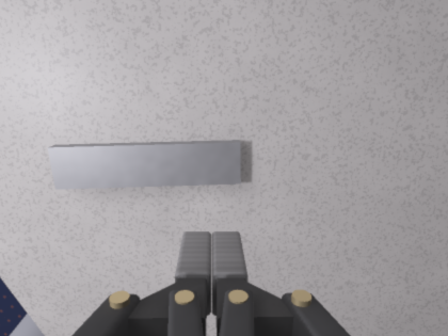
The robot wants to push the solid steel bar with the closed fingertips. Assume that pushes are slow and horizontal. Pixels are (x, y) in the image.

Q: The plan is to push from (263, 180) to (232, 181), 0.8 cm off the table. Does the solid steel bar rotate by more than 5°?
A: No
